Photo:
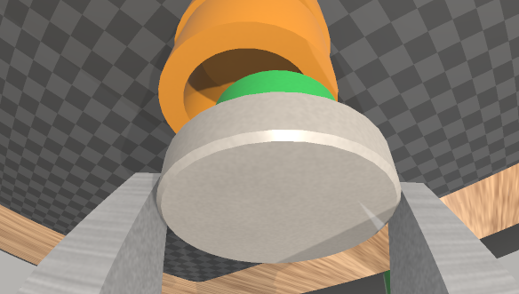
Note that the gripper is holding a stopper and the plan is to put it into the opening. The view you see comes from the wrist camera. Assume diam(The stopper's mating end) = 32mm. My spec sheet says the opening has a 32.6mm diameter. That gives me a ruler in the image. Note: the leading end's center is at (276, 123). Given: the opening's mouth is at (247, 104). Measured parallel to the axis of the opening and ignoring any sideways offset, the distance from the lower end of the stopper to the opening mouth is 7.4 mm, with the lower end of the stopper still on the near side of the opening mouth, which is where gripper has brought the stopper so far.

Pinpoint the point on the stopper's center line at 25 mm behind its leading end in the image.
(279, 218)
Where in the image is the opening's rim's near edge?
(246, 48)
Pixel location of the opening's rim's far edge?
(248, 147)
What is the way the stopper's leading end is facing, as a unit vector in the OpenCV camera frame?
[-0.06, -0.83, 0.56]
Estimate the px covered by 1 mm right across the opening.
4.0
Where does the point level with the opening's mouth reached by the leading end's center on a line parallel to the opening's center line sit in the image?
(275, 103)
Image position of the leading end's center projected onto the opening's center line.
(245, 124)
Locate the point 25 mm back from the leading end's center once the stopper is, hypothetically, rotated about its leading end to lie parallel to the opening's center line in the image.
(279, 218)
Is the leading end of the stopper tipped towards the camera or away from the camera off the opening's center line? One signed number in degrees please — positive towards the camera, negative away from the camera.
0
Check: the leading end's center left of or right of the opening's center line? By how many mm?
Right, 7.1 mm
